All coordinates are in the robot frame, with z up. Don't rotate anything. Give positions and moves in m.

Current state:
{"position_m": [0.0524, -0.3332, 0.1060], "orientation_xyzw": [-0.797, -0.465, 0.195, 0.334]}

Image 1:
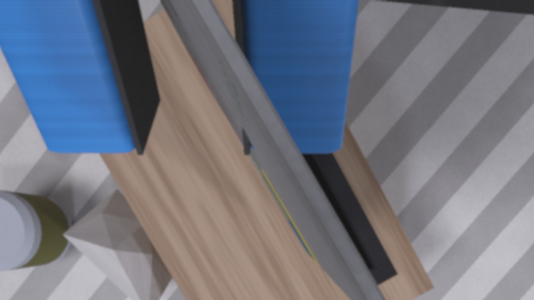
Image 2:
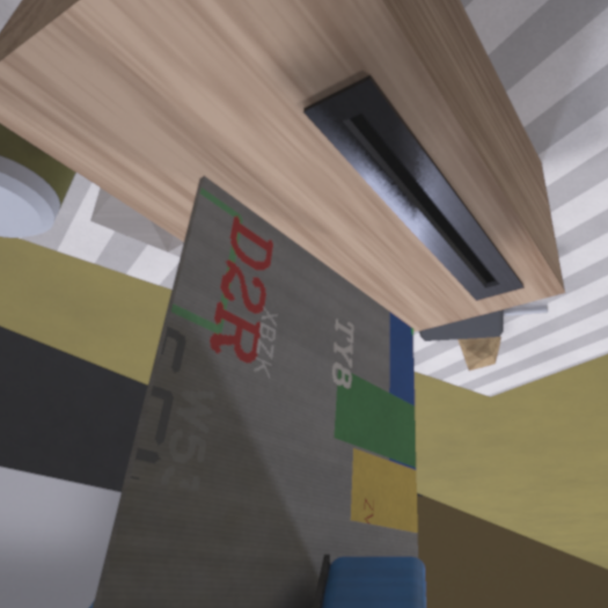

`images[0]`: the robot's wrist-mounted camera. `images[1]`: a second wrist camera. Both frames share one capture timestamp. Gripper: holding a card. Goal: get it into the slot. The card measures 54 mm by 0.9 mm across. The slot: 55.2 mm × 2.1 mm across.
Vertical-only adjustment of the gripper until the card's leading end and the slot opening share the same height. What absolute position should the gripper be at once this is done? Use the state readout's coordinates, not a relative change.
[0.0524, -0.3332, 0.0913]

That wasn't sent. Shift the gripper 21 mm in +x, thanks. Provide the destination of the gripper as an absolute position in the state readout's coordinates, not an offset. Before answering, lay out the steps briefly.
Now at [0.0524, -0.3332, 0.1060]
Move by [0.0210, 0.0000, 0.0000]
x: 0.0524 + 0.0210 = 0.0734
y: -0.3332 + 0.0000 = -0.3332
z: 0.1060 + 0.0000 = 0.1060
=> [0.0734, -0.3332, 0.1060]
